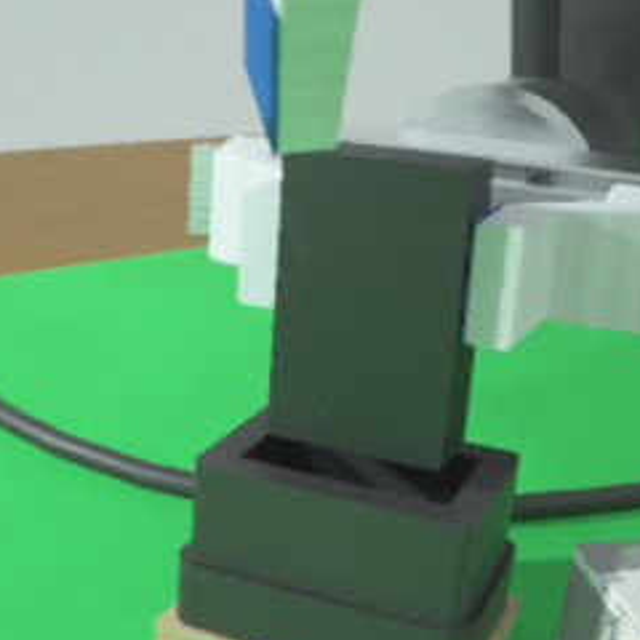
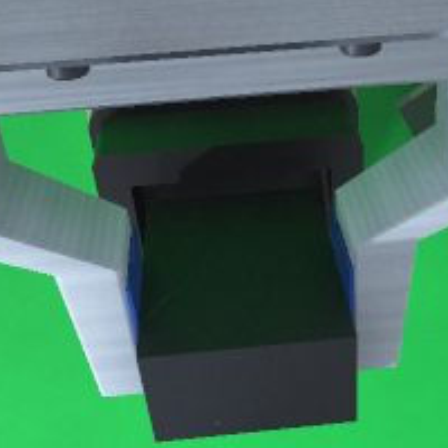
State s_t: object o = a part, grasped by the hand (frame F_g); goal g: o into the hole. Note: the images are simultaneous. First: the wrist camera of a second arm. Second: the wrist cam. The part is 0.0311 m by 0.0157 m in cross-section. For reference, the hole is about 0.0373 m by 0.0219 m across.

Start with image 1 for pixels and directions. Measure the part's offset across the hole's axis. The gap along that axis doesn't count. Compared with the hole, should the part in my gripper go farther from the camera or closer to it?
It should go closer to the camera.
